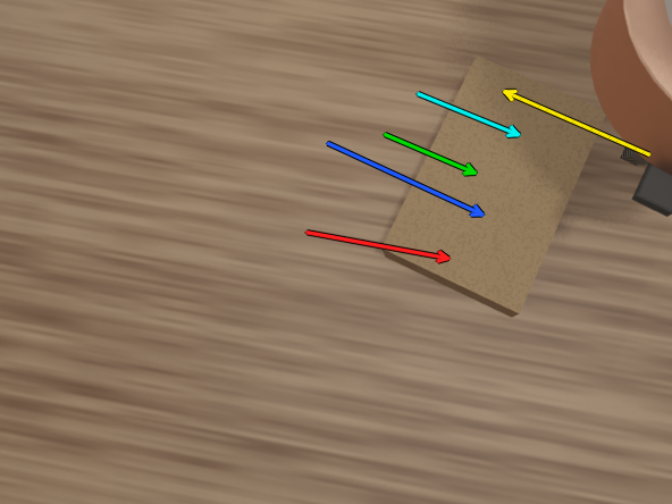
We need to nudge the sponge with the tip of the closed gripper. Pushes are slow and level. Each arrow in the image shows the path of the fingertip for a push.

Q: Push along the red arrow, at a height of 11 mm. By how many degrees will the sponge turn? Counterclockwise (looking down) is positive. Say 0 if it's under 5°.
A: 22
